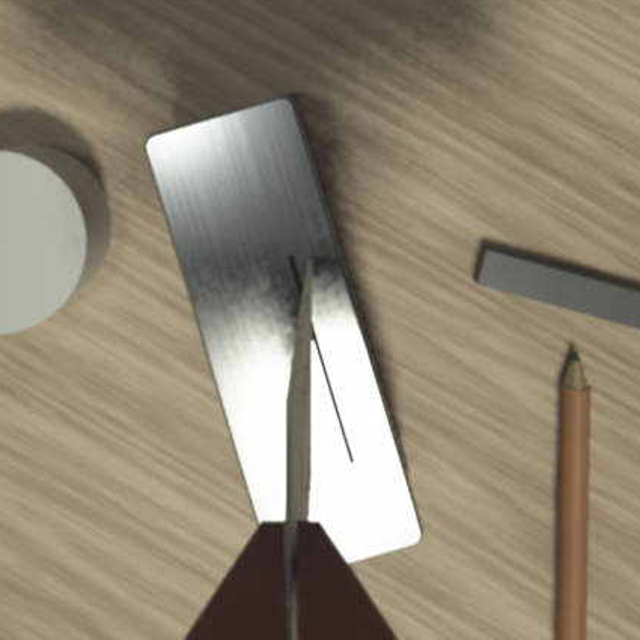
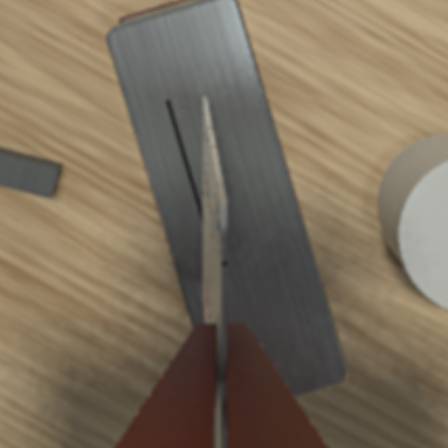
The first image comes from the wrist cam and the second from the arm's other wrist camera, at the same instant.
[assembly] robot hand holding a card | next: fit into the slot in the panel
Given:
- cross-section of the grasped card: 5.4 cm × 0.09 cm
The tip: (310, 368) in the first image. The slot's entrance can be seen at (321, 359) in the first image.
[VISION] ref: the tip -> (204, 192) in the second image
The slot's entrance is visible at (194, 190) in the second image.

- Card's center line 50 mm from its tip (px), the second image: (212, 273)
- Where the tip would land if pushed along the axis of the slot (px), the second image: (204, 187)
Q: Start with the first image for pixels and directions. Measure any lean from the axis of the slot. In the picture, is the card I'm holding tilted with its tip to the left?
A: No
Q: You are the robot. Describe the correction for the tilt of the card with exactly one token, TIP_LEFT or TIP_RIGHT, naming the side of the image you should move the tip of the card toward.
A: TIP_LEFT
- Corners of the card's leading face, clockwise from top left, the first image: (308, 264), (312, 264), (312, 472), (308, 472)
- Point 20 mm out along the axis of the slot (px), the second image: (193, 217)
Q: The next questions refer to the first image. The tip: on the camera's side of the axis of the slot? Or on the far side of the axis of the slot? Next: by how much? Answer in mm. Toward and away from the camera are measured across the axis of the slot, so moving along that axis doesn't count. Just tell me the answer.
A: Far side, 0.7 mm
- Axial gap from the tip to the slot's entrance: 4.2 mm
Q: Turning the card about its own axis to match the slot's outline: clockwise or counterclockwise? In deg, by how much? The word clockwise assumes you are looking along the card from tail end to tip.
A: Counterclockwise, 17°
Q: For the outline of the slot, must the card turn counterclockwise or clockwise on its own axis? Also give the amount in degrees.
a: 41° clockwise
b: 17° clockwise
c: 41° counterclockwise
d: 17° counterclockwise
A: d
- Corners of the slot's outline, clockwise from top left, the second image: (166, 103), (170, 102), (223, 277), (218, 278)
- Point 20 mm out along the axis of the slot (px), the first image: (323, 389)
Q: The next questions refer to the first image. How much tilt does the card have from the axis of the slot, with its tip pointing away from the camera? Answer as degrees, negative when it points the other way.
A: 0
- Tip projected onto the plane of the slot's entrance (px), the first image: (310, 362)
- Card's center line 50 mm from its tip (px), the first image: (300, 470)
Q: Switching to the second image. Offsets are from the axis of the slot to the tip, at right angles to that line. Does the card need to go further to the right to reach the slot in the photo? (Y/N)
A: N
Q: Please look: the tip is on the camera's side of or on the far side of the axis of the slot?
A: Camera's side
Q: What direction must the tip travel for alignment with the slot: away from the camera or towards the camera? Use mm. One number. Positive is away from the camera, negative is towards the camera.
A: 0.9
